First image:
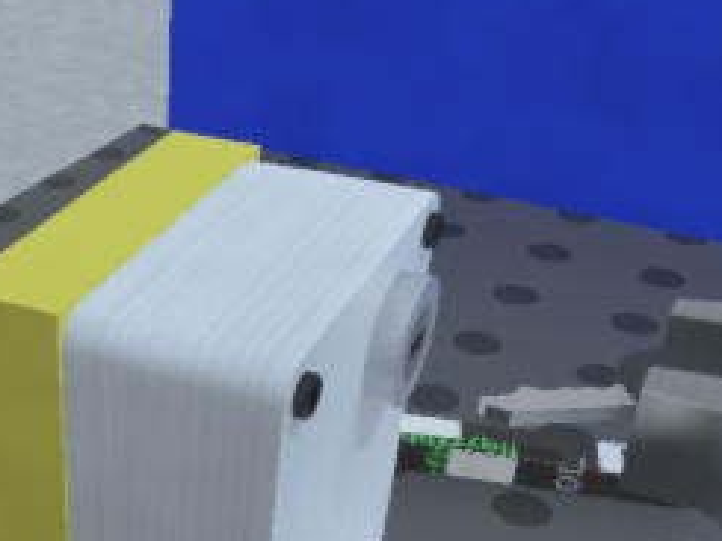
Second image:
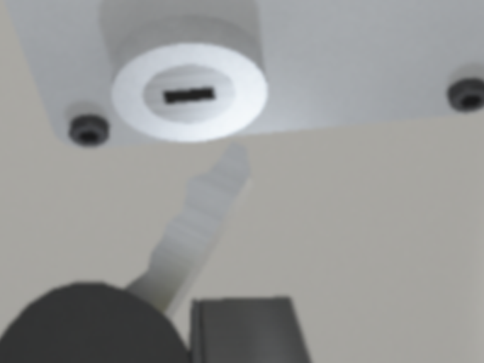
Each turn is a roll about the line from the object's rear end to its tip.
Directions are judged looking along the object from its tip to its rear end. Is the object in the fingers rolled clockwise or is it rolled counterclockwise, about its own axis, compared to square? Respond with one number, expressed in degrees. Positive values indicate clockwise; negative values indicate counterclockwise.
+11.5
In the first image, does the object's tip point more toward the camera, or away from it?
Toward
